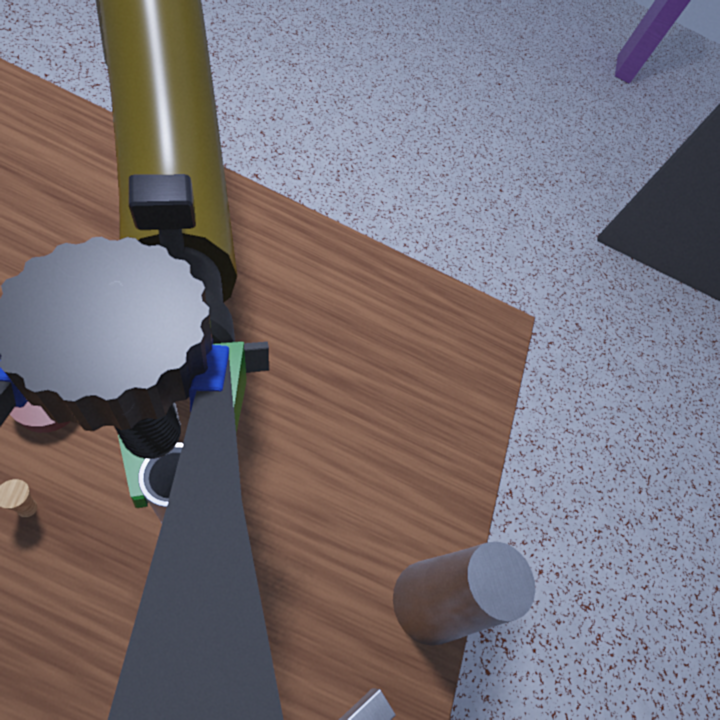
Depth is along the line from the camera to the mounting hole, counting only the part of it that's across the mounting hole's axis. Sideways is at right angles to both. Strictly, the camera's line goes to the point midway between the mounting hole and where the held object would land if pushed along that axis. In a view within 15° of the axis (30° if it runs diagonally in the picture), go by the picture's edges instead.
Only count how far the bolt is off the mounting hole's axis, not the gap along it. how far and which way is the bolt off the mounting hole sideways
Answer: 1.4 mm left
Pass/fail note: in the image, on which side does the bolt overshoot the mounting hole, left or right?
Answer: Left
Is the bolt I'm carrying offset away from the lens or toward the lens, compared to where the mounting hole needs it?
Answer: It's offset away from the lens.
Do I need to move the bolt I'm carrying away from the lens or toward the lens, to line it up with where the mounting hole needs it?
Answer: I need to move it toward the lens.
